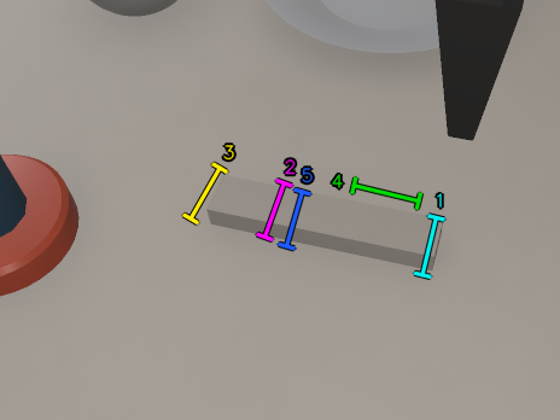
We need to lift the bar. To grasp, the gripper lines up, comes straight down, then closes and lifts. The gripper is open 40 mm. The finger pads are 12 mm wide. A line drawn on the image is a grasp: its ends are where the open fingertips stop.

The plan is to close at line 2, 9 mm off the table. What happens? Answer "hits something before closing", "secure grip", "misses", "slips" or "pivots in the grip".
secure grip
